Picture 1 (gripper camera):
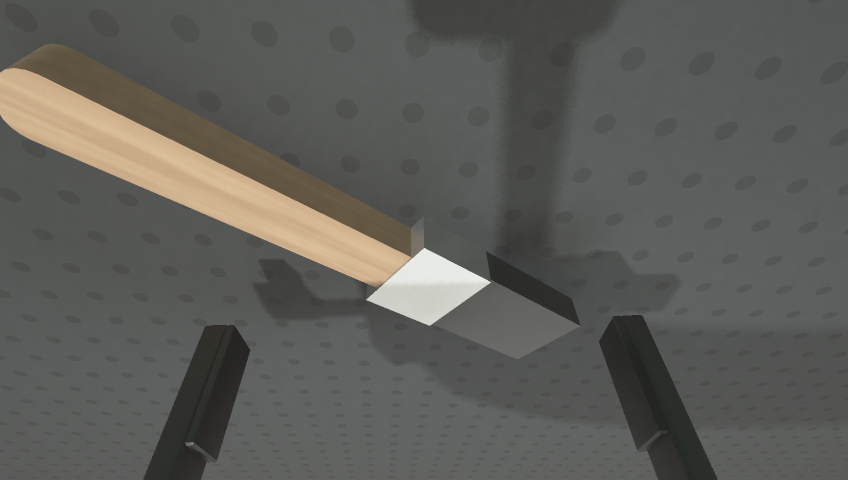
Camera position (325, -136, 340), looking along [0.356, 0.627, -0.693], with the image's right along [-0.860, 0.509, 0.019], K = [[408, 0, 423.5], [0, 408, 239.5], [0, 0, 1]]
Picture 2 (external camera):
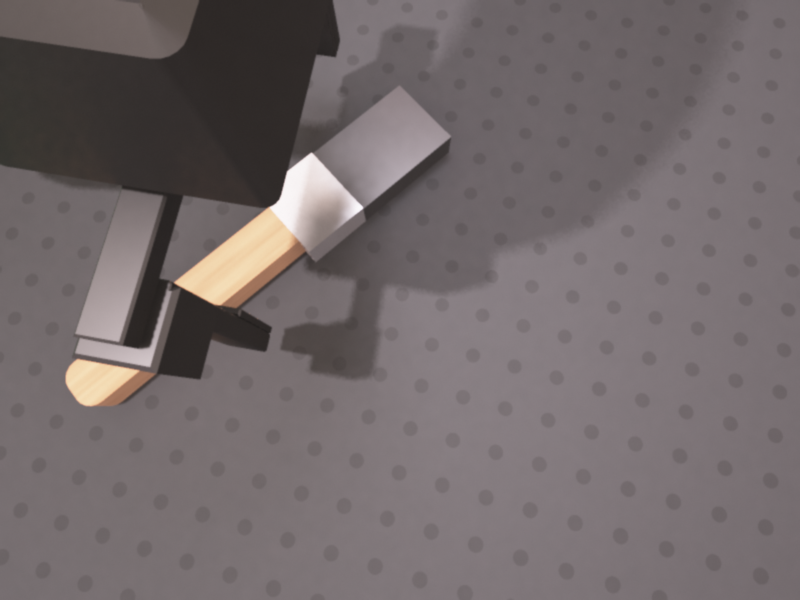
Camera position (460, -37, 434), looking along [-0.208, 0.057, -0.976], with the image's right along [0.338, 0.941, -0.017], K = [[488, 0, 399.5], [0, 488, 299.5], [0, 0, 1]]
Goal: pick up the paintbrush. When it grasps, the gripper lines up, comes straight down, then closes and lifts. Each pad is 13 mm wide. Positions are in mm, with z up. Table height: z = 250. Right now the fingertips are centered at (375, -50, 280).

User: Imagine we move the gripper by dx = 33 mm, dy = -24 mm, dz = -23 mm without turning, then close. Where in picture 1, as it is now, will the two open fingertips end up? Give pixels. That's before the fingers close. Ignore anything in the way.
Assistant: (127, 266) and (453, 258)

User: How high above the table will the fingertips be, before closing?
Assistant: 7 mm

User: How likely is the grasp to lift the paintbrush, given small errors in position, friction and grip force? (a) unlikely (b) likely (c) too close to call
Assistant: a

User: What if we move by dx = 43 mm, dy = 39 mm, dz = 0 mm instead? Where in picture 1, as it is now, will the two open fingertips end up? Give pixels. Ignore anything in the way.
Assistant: (243, 415) and (510, 408)

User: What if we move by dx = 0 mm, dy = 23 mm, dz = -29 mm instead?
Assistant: (315, 293) and (593, 286)
